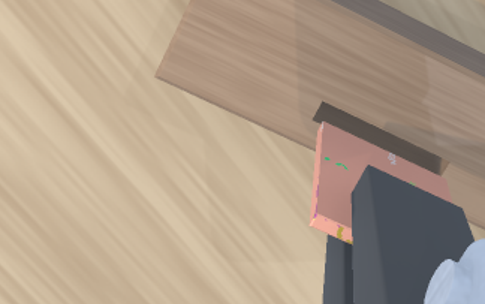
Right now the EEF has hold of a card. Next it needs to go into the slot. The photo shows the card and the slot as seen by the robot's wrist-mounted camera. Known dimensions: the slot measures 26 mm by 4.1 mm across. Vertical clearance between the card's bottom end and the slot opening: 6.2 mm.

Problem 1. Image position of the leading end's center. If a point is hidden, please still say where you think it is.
(382, 154)
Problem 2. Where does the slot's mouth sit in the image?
(381, 141)
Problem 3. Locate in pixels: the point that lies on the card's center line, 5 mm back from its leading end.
(384, 167)
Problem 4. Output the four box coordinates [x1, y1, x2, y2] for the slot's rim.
[312, 100, 450, 179]
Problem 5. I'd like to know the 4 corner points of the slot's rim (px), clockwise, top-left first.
(322, 100), (450, 161), (439, 179), (312, 120)
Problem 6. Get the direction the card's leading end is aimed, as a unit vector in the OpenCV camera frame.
[-0.04, -0.30, 0.95]
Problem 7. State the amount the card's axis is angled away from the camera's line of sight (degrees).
25
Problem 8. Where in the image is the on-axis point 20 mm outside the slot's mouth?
(387, 193)
